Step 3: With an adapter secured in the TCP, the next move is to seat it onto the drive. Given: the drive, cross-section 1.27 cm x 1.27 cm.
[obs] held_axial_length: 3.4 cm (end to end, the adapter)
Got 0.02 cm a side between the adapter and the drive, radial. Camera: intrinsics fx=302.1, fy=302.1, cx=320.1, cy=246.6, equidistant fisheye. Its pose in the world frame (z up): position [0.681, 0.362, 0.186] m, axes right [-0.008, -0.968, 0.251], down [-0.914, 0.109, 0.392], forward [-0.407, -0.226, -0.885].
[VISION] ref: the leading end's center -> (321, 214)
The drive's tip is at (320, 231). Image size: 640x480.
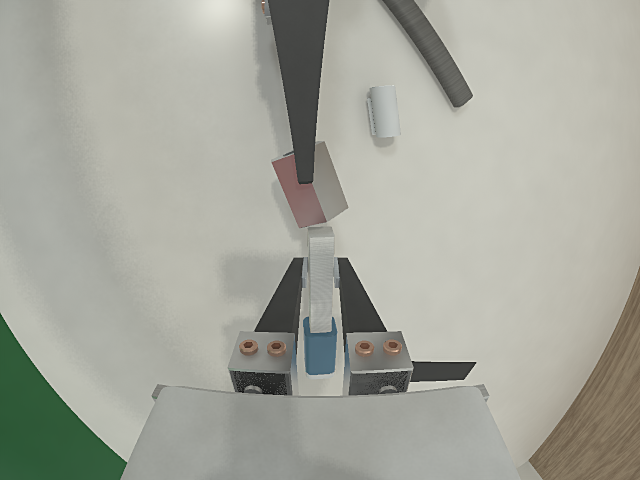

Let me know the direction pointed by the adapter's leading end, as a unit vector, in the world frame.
[-0.94, -0.33, 0.08]

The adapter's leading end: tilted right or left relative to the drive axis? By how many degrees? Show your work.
Leading end at (321, 214)
10 mm back along its center line: (314, 196)
If it were straight, that would be at (321, 195)
The difference has a component of 7.4 px left
At about 2.08 px/mm, that's 7.4 / 2.08 = 3.6 mm
Its tail end leans asin(3.6 / 10) = 21° that way, so its leading end points right
=> right, 21°

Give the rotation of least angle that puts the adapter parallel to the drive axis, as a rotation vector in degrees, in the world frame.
[1, -8, -19]

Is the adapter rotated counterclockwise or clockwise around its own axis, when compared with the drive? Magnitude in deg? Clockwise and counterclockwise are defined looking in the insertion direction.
counterclockwise, 5°

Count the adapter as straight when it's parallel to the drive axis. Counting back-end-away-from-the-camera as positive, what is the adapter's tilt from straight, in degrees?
3 degrees

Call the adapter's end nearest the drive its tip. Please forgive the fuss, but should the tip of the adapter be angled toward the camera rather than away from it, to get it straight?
No

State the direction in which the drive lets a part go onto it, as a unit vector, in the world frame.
[-1.00, 0.00, -0.07]

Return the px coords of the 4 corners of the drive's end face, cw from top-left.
(307, 227), (331, 226), (335, 236), (309, 237)

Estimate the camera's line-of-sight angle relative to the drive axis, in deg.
65°

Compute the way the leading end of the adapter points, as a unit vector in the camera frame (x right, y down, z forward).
[0.35, 0.85, 0.39]

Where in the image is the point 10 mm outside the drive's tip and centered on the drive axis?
(321, 213)

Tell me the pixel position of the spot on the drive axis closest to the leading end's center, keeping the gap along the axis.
(321, 214)

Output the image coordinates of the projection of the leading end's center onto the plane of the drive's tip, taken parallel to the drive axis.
(321, 231)

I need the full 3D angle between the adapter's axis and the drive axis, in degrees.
21°
